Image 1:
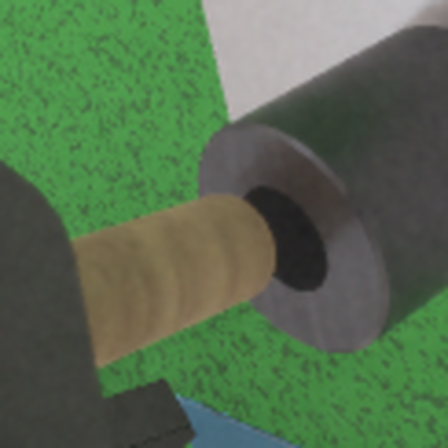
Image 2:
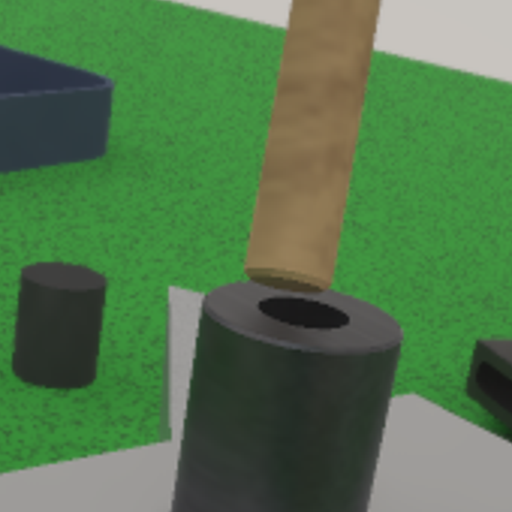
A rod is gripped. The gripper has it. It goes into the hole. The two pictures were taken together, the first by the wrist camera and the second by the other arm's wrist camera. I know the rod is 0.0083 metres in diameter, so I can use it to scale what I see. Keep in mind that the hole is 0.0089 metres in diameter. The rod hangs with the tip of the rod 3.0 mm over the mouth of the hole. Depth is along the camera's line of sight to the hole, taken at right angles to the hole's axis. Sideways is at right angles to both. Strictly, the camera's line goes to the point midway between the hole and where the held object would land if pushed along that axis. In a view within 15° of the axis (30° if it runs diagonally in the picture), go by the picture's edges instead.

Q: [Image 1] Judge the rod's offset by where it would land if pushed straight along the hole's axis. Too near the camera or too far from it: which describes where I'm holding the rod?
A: Too far from it.
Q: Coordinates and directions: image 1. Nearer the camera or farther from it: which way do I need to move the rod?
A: Nearer the camera.
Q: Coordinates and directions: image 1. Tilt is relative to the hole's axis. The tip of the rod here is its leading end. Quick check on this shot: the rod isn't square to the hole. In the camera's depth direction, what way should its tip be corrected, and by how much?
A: Toward the camera, 25.5°
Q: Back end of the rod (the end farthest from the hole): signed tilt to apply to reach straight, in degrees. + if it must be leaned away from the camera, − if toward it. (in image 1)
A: 25.5°
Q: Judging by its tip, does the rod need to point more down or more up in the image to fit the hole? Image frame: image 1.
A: up
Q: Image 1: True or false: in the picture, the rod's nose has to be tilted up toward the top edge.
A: True
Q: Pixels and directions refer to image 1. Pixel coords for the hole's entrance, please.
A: [282, 238]
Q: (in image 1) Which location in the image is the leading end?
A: [230, 245]
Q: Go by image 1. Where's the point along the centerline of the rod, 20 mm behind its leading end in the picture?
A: [95, 297]
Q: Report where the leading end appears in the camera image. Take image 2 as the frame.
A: [286, 284]
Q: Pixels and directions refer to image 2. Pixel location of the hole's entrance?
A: [303, 312]
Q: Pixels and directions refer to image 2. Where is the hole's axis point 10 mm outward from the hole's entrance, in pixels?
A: [321, 210]
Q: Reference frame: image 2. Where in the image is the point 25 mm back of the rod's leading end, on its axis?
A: [332, 24]
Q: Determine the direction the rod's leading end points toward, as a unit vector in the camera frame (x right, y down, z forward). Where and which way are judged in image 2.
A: [-0.17, 0.98, -0.05]
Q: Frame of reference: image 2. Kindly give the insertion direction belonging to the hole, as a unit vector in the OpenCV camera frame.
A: [-0.15, 0.91, 0.39]
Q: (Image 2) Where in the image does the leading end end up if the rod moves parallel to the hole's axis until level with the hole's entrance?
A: [281, 315]
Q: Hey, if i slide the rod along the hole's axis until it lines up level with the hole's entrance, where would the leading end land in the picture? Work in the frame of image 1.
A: [256, 229]
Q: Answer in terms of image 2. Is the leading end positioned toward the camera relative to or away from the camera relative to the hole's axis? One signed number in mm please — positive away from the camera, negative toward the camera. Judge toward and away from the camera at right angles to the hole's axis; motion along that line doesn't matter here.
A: -2.0
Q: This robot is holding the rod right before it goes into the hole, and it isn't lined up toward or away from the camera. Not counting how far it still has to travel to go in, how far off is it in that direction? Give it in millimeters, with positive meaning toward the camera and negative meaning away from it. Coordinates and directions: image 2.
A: +2.0 mm
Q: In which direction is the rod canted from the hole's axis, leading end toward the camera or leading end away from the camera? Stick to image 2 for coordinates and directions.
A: Toward
